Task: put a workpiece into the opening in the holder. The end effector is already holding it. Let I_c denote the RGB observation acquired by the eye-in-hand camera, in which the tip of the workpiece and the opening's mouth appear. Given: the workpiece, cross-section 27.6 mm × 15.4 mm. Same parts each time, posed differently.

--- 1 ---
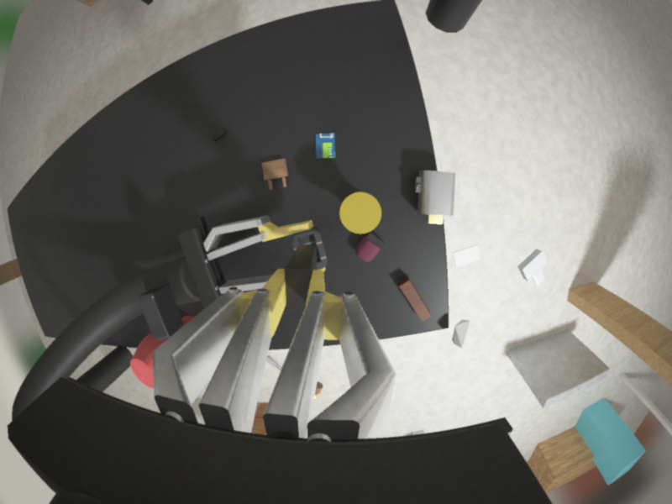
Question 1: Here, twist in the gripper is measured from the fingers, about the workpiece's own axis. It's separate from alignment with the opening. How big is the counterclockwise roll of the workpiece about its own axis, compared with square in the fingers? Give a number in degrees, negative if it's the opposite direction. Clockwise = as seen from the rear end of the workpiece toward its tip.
2

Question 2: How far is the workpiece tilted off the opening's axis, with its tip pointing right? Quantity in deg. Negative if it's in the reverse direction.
0

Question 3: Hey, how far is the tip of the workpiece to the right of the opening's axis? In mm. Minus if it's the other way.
1.4

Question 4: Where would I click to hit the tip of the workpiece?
(308, 259)

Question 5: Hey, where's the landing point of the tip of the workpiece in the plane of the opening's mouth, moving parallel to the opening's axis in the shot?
(310, 252)

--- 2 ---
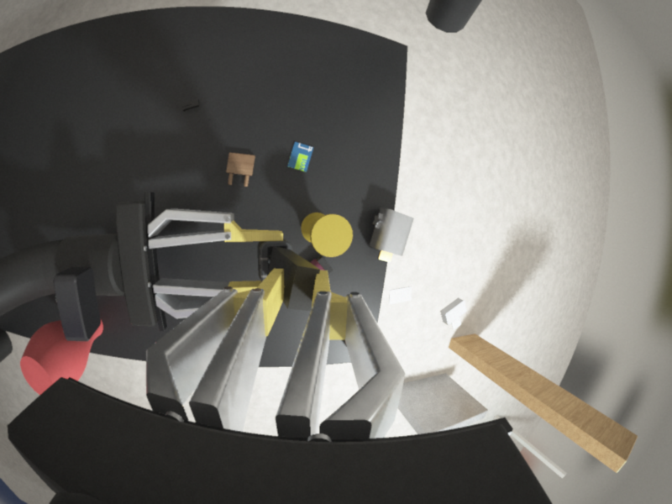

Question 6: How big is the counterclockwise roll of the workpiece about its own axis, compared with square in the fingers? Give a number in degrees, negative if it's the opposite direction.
-13

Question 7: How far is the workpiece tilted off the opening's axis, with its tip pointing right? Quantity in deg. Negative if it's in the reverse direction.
0

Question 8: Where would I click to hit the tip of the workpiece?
(278, 263)

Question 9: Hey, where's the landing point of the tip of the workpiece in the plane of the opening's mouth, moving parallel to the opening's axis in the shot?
(277, 262)

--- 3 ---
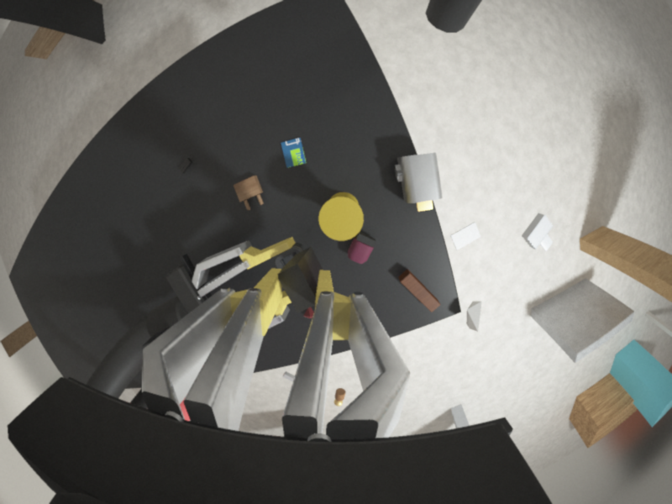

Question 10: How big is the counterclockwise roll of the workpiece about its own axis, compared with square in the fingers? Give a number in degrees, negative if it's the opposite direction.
29

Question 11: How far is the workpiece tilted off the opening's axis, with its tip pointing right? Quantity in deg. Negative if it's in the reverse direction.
4

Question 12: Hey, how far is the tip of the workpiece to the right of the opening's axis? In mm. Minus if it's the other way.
12.7

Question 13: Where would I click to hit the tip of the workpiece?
(310, 264)

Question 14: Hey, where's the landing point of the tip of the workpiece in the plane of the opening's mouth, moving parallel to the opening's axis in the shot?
(311, 260)

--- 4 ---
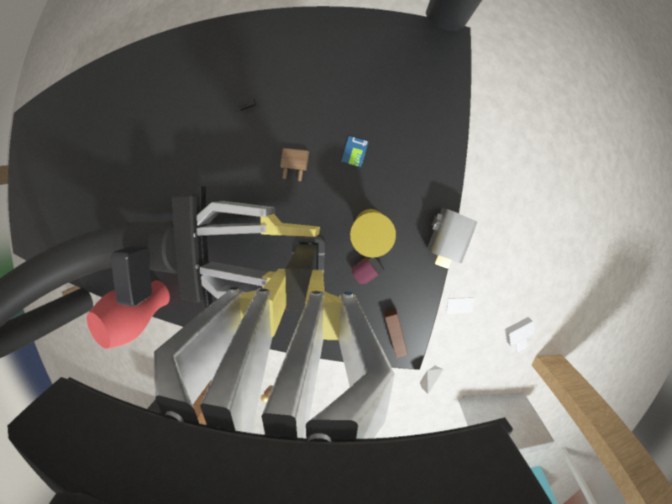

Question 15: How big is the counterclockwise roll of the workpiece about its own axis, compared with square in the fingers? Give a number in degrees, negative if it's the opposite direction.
0

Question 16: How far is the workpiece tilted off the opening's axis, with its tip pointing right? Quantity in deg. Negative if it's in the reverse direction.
0

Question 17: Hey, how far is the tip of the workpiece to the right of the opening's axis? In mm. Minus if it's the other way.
0.0

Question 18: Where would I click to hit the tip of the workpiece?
(308, 259)

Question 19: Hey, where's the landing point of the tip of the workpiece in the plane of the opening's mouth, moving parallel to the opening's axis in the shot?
(308, 259)

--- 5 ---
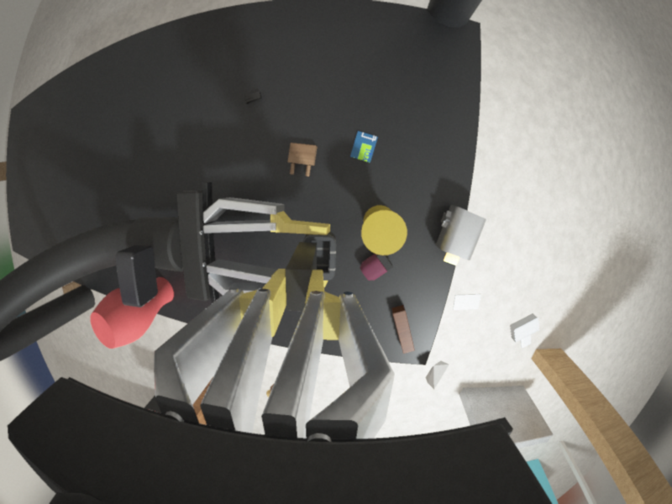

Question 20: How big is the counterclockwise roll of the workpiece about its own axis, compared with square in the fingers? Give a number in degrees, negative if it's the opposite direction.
0

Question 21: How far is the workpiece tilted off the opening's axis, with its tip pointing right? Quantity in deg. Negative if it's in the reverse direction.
0

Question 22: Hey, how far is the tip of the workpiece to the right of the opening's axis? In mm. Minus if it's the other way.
-9.8

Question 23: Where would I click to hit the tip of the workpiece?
(308, 257)

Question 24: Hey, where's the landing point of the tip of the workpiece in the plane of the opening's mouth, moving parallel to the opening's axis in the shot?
(308, 257)

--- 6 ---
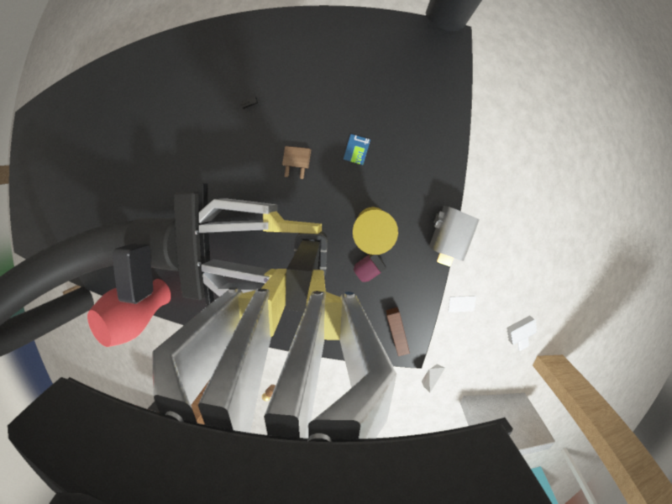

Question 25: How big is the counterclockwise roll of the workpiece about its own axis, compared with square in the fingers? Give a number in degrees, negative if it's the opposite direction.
-4

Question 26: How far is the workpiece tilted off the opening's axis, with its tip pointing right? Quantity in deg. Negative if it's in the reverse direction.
1

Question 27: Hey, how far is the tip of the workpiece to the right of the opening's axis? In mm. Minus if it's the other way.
-0.2

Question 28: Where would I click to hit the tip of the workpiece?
(310, 256)

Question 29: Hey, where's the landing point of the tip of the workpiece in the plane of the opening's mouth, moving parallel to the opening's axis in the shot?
(310, 255)

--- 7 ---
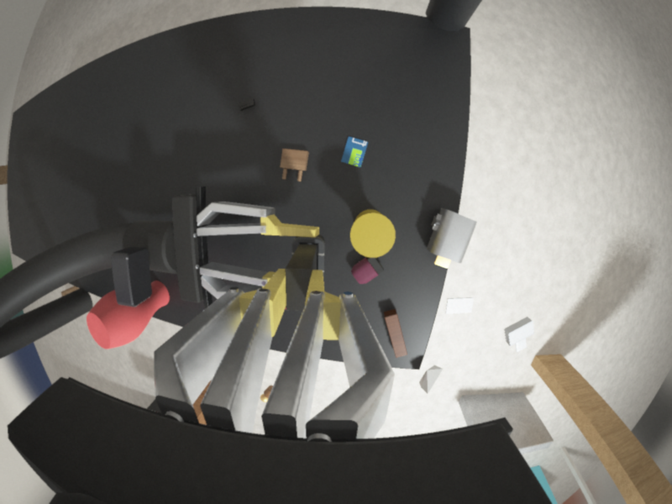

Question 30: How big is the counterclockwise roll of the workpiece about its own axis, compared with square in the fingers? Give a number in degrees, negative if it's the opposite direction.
0

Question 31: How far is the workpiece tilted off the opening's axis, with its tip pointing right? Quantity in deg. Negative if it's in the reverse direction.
0

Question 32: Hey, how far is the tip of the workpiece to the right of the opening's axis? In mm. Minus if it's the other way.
0.0

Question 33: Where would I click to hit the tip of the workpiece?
(308, 259)

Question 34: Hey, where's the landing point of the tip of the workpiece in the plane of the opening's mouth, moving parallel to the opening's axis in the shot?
(308, 258)

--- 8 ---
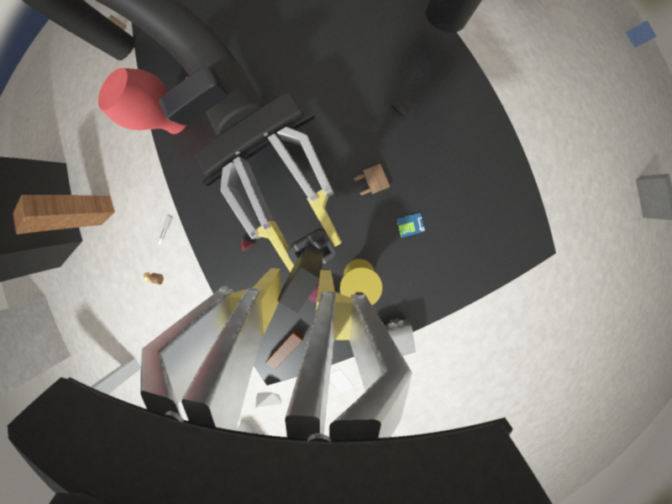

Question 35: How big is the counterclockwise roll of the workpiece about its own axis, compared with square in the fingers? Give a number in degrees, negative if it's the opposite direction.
-32

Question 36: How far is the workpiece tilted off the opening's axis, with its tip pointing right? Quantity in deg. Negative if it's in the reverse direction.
0

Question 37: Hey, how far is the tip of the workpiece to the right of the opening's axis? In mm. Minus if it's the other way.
-4.2

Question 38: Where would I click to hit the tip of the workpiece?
(308, 259)

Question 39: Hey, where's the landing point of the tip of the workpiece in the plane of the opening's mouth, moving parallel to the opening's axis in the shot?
(308, 256)
